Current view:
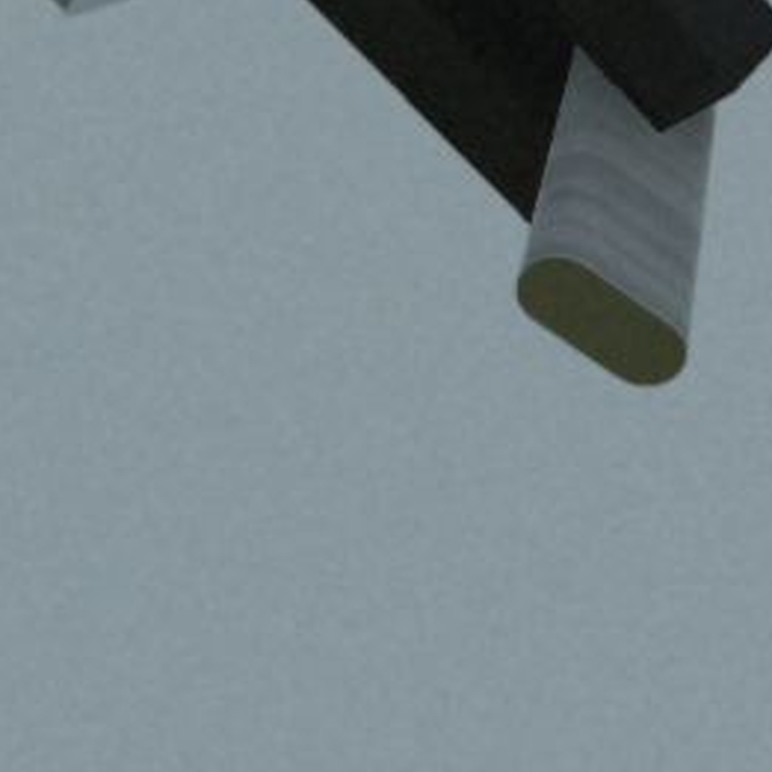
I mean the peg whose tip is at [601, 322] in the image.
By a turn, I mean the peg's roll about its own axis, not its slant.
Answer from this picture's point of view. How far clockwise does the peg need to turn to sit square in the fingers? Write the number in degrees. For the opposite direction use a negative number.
-4
